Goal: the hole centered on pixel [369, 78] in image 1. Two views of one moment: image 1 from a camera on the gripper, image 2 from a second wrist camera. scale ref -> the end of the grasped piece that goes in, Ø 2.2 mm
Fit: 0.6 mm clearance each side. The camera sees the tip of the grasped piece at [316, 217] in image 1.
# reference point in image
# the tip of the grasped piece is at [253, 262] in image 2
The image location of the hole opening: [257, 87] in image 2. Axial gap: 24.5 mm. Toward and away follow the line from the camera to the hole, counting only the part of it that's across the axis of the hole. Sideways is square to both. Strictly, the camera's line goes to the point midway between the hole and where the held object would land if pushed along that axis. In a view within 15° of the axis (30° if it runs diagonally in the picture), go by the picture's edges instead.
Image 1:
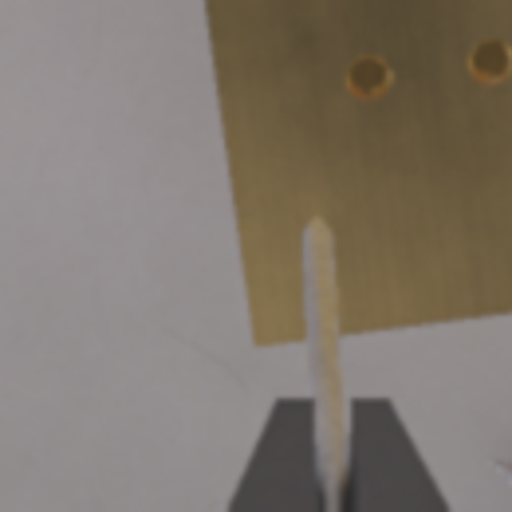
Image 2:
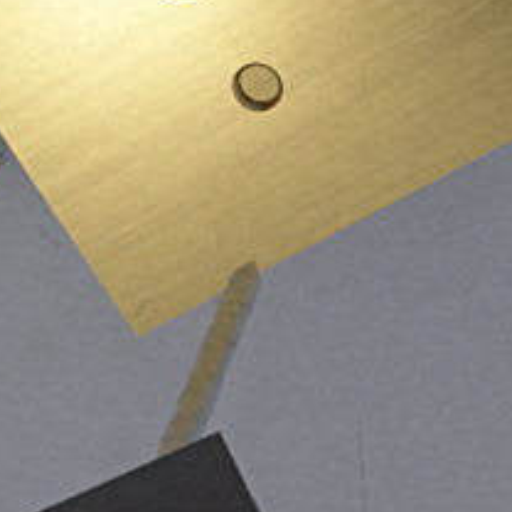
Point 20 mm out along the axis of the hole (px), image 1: [384, 169]
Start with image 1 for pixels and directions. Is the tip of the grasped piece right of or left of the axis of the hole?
Left
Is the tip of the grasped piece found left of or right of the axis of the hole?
Left
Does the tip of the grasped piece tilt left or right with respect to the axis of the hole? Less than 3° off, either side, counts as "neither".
neither
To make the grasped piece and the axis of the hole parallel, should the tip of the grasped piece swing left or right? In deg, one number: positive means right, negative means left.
-0.8
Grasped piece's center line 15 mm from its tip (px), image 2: [215, 355]
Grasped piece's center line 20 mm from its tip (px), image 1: [323, 348]
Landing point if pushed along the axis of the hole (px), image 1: [306, 100]
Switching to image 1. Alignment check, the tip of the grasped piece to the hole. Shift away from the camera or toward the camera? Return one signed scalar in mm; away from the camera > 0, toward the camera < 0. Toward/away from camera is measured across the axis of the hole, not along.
-1
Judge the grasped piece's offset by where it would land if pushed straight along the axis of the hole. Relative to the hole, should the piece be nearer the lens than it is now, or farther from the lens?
Nearer
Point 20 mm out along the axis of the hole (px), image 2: [207, 179]
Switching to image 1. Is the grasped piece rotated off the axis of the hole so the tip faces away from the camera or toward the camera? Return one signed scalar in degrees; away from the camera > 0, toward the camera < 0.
-0.8
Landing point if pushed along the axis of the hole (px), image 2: [309, 139]
